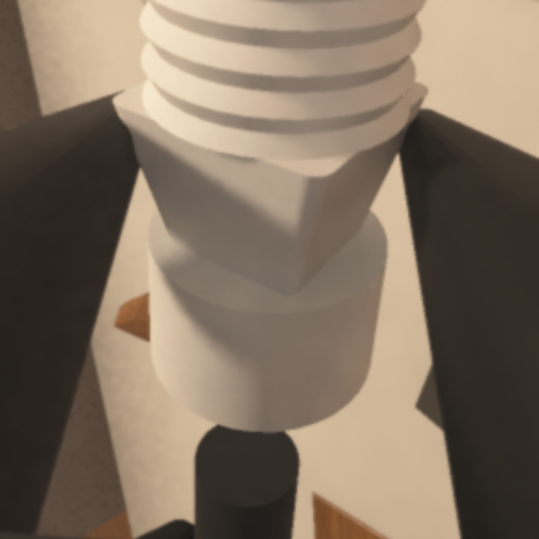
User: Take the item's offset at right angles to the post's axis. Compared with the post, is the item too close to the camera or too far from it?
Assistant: Too far
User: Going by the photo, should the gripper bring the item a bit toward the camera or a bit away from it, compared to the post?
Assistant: A bit toward the camera, 0.9 mm.
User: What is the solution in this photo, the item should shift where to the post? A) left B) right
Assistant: A
